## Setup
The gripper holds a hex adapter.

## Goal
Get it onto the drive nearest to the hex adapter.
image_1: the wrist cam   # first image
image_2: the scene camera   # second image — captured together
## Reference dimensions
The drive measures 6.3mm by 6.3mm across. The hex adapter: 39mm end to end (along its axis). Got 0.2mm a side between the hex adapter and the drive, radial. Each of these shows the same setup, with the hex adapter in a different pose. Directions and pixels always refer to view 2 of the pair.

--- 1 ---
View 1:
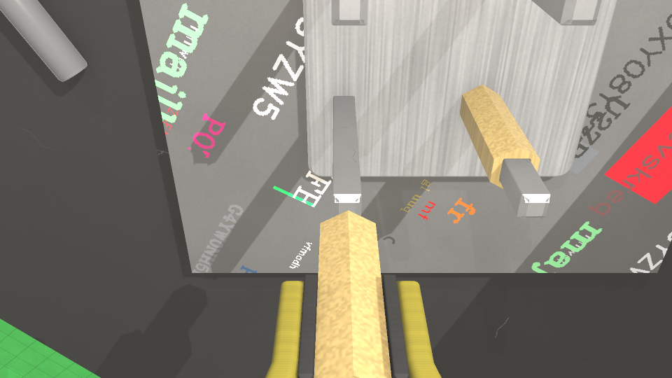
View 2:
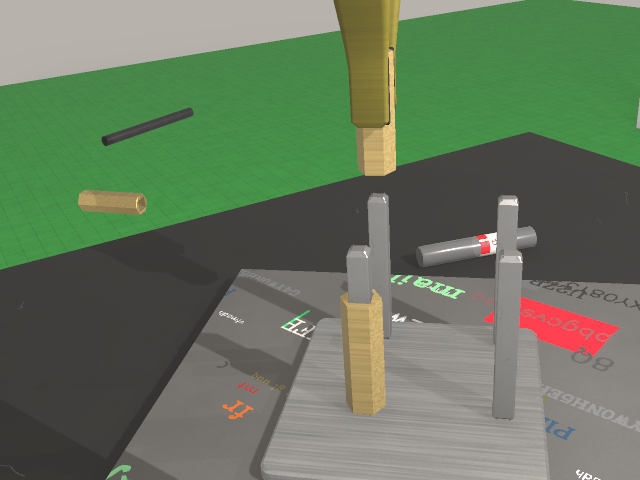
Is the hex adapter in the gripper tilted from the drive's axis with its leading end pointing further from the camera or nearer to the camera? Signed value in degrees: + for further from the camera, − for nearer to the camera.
0
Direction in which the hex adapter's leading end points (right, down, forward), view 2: [0.07, 0.90, 0.42]

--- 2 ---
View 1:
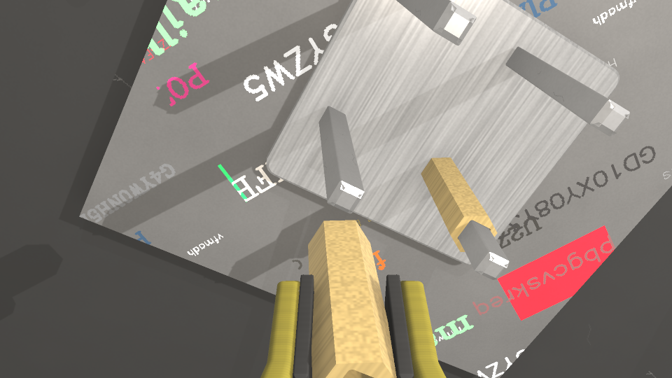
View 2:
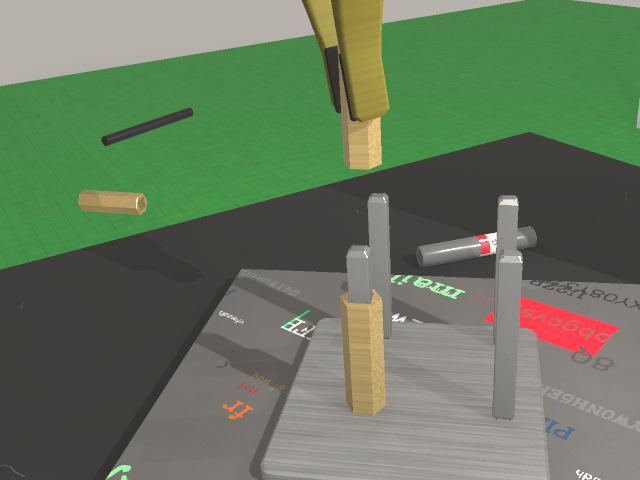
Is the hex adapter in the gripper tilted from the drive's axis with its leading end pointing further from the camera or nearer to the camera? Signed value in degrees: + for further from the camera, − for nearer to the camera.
0
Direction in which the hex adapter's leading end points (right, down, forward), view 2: [0.07, 0.90, 0.42]

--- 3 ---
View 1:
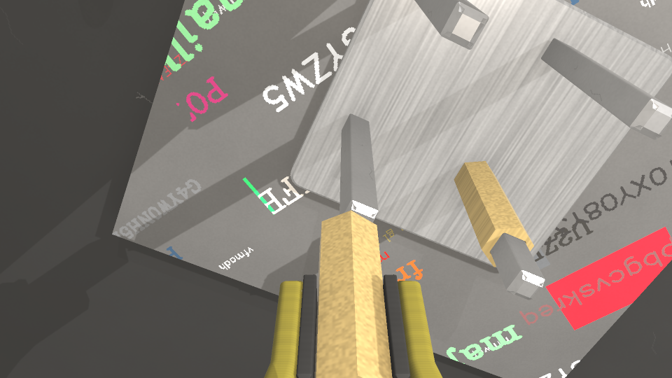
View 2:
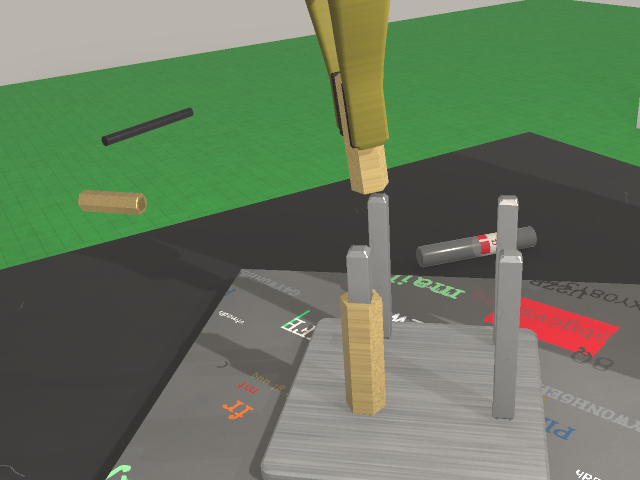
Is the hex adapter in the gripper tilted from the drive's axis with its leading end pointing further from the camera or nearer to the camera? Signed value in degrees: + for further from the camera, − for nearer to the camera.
3
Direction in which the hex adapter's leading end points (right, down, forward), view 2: [0.16, 0.88, 0.45]

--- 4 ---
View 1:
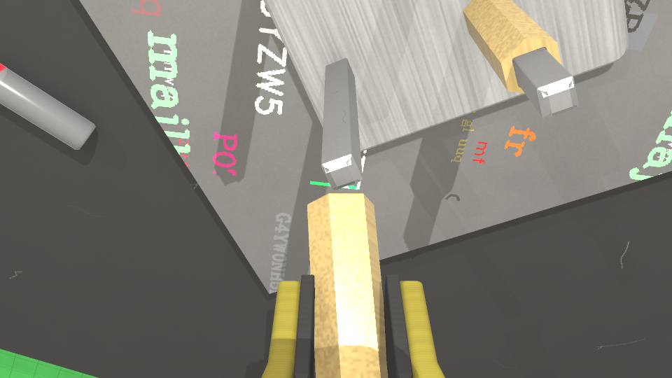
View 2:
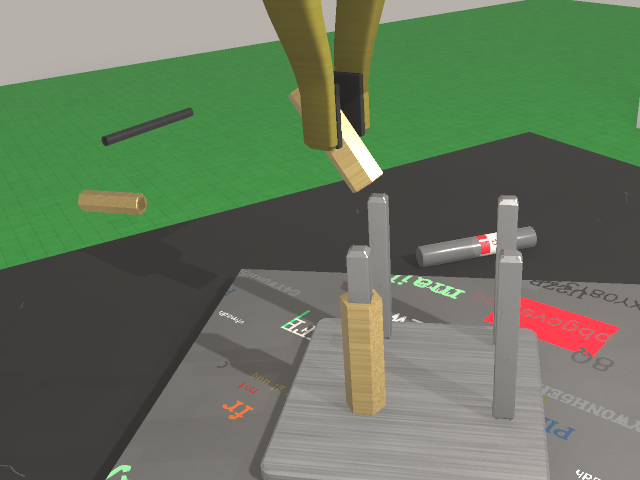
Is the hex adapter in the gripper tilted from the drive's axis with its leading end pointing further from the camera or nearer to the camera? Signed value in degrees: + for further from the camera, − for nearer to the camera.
-16
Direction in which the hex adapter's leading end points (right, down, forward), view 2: [0.56, 0.82, 0.09]
